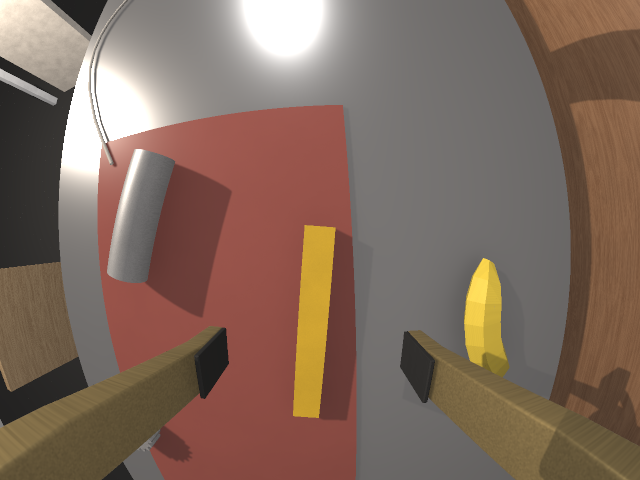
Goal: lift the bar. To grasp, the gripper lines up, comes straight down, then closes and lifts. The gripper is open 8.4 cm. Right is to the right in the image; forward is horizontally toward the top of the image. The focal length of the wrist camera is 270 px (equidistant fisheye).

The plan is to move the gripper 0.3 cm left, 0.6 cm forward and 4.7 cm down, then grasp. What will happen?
The fingers miss it, and close on air.

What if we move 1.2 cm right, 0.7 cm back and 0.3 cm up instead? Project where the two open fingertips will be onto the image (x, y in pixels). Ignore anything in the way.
(251, 363) and (425, 362)

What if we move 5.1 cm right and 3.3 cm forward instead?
(335, 281) and (494, 278)

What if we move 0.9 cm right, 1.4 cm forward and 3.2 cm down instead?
(258, 304) and (401, 305)
